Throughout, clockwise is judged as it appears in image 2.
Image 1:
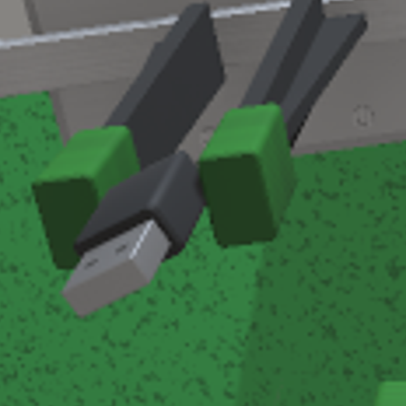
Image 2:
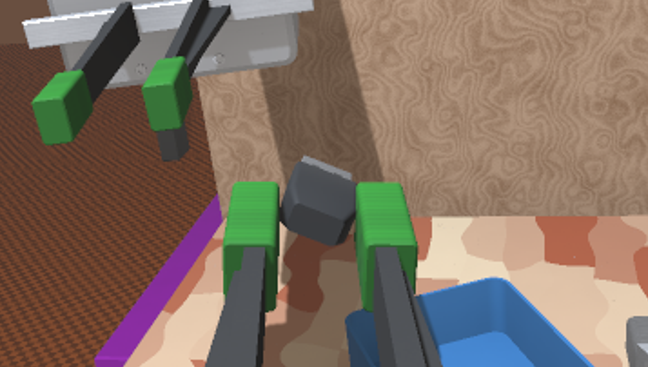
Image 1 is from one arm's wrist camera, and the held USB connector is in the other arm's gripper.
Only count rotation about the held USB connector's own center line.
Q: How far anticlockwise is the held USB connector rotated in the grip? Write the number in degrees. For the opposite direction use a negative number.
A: -21
